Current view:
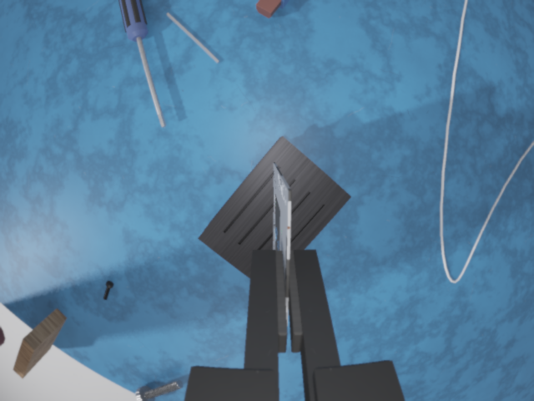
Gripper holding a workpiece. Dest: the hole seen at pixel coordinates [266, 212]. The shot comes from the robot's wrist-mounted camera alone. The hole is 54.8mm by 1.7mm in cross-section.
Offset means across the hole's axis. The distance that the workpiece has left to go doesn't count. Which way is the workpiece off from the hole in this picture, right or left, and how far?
Right, 5 mm
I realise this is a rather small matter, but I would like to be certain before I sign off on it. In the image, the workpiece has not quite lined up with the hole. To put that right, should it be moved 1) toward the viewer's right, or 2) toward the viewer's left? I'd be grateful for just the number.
2
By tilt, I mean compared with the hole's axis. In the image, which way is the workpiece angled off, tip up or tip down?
Tip up
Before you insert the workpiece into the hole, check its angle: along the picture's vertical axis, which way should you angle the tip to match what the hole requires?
Down
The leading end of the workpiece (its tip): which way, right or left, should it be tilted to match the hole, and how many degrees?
Right, 2°
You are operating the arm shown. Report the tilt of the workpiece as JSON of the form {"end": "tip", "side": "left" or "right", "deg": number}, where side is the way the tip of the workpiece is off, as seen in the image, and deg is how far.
{"end": "tip", "side": "left", "deg": 2}
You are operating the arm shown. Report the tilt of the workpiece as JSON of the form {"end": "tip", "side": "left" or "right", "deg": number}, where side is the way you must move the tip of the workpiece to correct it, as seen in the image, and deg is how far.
{"end": "tip", "side": "right", "deg": 2}
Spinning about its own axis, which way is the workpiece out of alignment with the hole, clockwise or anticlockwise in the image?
It's out anticlockwise.
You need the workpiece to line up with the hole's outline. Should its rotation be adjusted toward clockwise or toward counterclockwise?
It should be adjusted toward clockwise.
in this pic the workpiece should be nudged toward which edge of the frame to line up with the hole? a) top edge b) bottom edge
b
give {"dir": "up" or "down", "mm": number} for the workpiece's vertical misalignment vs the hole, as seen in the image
{"dir": "up", "mm": 5}
